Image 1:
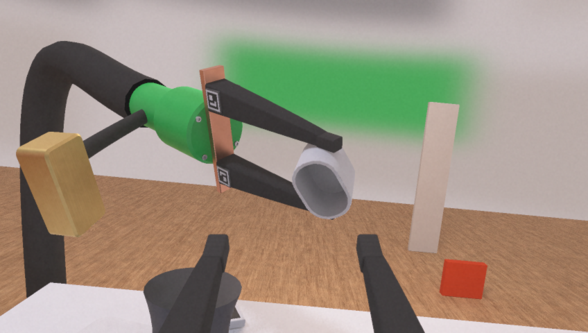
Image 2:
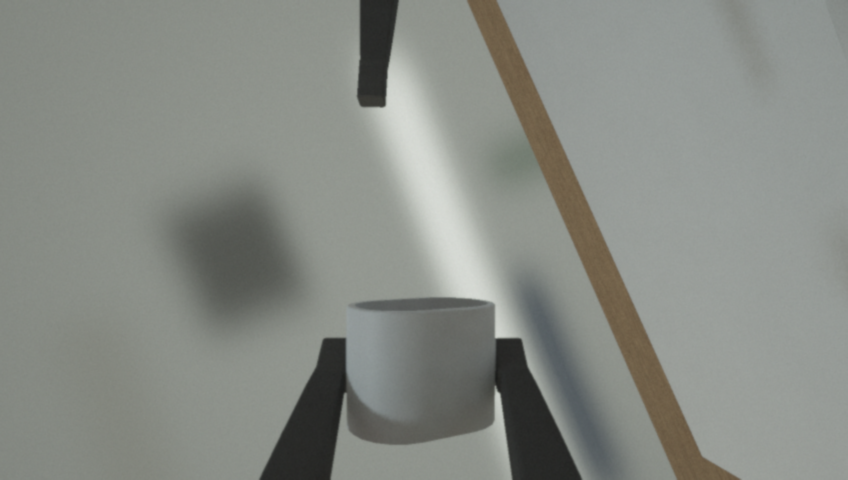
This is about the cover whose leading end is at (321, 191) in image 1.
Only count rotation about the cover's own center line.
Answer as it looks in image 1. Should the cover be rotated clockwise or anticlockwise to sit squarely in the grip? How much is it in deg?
29° clockwise
